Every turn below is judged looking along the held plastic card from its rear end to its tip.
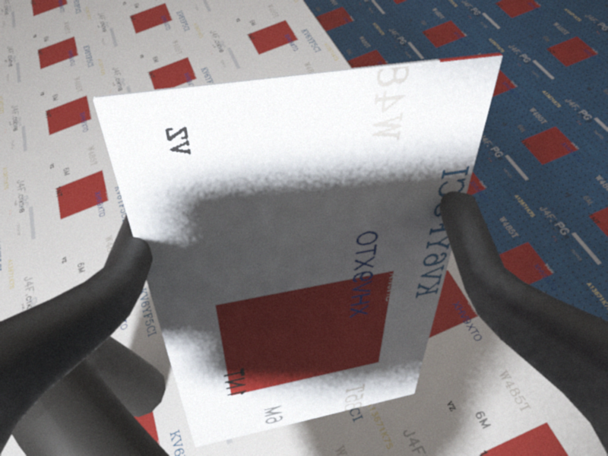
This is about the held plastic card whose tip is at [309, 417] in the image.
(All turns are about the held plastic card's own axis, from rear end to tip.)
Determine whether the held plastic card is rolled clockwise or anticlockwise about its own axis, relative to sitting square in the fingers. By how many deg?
15 degrees anticlockwise
